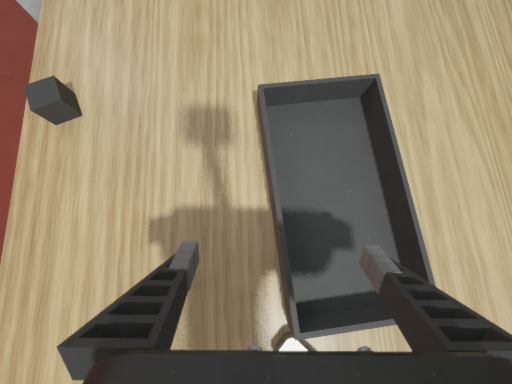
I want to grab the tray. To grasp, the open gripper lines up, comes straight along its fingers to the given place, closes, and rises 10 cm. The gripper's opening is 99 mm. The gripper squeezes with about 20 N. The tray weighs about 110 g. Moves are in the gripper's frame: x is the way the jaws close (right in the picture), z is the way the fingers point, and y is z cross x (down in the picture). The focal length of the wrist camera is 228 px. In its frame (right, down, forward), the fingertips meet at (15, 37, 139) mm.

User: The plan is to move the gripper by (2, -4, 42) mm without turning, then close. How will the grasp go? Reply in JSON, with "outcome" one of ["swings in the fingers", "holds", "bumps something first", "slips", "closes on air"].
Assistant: {"outcome": "holds"}

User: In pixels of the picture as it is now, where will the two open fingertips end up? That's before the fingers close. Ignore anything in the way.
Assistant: (213, 212) and (340, 215)

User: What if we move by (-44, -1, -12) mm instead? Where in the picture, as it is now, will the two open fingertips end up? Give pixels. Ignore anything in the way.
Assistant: (114, 262) and (293, 265)

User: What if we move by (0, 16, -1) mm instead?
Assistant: (200, 273) and (356, 276)

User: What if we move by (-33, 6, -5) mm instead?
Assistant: (140, 264) and (307, 267)
